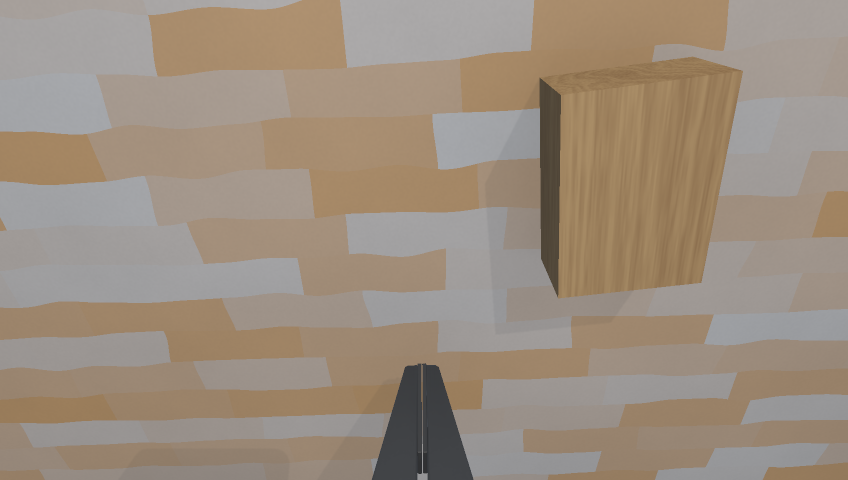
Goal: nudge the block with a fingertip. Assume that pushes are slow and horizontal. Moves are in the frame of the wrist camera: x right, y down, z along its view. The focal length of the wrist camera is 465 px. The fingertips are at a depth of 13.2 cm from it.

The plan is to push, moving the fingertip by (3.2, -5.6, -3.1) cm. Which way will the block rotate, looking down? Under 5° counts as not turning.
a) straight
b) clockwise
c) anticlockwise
b
